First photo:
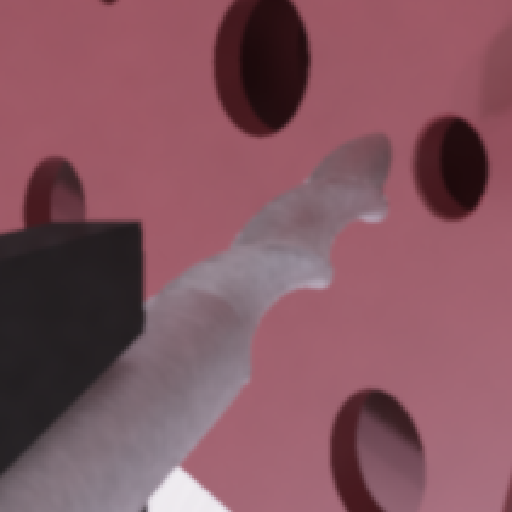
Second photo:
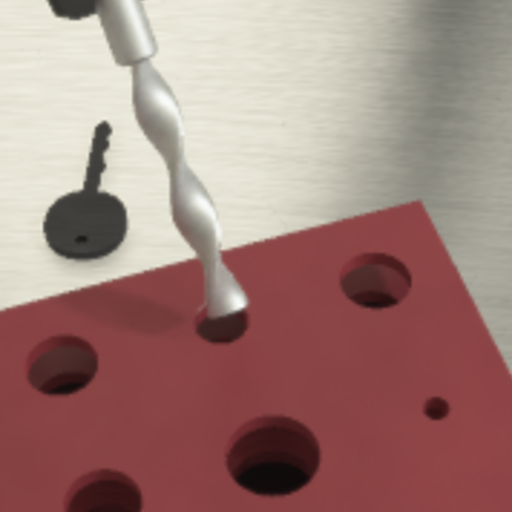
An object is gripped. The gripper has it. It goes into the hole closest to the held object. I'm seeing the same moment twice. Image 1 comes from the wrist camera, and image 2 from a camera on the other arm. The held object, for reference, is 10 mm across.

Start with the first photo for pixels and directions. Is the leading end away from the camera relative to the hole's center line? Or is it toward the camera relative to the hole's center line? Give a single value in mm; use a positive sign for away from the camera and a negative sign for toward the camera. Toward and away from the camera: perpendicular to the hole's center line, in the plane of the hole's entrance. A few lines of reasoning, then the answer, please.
The first photo: leading end at (370, 172), hole at (449, 166)
The second photo: leading end at (228, 309), hole at (221, 321)
Let g be the gap along the axis, d the offset away from the first photo's camera, and s the offset downward in the first photo
s ≈ -1.3 mm
In the first photo it looks 9.4 mm out along the axis: 0.7 g + 0.71 d = 9.4
In the second photo it looks 2.5 mm out along the axis: 0.6 g - 0.57 d + 0.56 s = 2.5
Solving: g = 9.3 mm, d = 4.1 mm
So: 4.1

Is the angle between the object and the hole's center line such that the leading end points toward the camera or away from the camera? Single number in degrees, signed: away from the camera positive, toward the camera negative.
34

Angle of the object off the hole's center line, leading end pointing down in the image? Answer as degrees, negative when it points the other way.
-10
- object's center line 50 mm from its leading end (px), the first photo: (238, 302)
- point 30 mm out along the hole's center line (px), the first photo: (253, 207)
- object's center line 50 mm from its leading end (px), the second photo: (156, 109)
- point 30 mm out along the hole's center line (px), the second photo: (215, 239)
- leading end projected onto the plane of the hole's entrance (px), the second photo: (229, 333)
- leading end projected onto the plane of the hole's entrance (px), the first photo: (425, 161)

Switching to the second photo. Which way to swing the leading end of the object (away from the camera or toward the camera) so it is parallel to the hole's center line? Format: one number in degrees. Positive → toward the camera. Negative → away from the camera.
-32

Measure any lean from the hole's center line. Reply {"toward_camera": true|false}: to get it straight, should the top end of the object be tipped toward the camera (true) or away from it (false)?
{"toward_camera": true}
